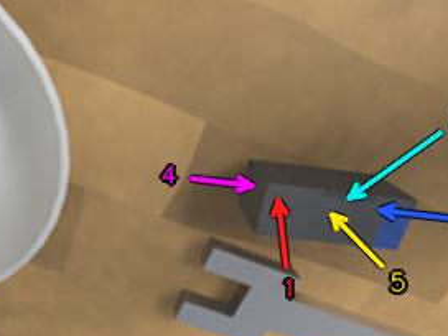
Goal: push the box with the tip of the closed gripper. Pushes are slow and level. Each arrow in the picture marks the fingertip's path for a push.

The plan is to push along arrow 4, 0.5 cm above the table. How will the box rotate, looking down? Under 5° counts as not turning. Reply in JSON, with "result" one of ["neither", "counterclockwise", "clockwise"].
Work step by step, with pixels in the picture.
The push goes from (192, 178) to (251, 185).
In the picture, it goes mostly right.
The center of mass is at (320, 202). Projected to the push's height, it's at (310, 193).
The push's line passes through the center of mass.
Pushing right, through the center of mass, slides it with almost no turn.
Answer: {"result": "neither"}
